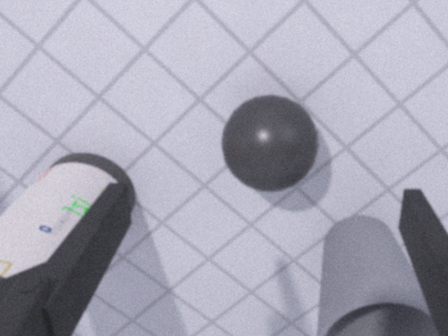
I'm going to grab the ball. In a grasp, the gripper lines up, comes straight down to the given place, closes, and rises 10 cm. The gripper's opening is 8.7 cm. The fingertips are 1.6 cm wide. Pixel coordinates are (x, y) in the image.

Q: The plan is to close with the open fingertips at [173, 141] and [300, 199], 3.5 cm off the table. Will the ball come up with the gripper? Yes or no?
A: No
